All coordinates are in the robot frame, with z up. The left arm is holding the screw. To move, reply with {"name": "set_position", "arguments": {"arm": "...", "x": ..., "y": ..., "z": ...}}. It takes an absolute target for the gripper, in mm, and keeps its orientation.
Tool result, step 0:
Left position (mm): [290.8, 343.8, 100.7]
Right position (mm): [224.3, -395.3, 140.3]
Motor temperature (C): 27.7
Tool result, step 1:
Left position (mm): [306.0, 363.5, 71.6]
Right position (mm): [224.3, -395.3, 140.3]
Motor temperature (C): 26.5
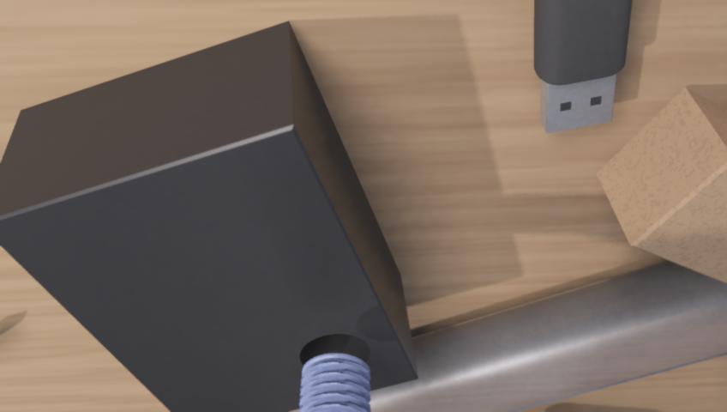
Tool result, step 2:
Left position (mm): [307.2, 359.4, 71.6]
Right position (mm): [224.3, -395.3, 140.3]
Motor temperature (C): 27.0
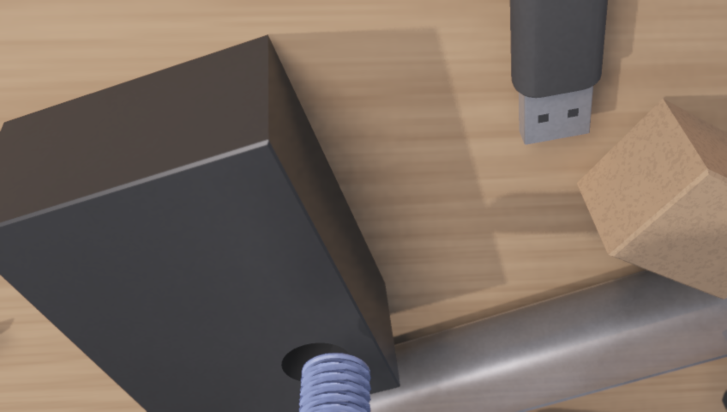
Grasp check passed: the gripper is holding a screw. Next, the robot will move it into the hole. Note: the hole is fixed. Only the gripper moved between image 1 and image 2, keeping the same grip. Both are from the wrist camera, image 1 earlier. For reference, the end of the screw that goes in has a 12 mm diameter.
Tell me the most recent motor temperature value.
27.0 C
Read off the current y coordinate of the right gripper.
-395.3 mm
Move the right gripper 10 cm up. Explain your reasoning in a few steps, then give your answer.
Now at [224.3, -395.3, 140.3]
Move by [0.0, 0.0, 100.0]
x: 224.3 + 0.0 = 224.3
y: -395.3 + 0.0 = -395.3
z: 140.3 + 100.0 = 240.3
Answer: {"name": "set_position", "arguments": {"arm": "right", "x": 224.3, "y": -395.3, "z": 240.3}}
